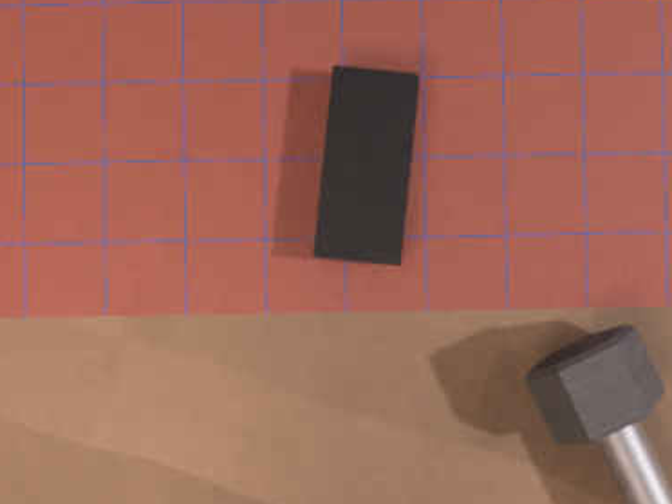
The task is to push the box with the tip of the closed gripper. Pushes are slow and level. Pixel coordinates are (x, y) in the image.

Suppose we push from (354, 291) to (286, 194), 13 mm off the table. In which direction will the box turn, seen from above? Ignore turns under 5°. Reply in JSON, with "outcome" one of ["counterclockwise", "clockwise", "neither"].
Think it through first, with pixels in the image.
In the image, it goes mostly up.
The center of mass is at (367, 167).
The push's line passes left of the center of mass.
Pushing up, left of the center of mass, turns it clockwise.
Answer: {"outcome": "clockwise"}
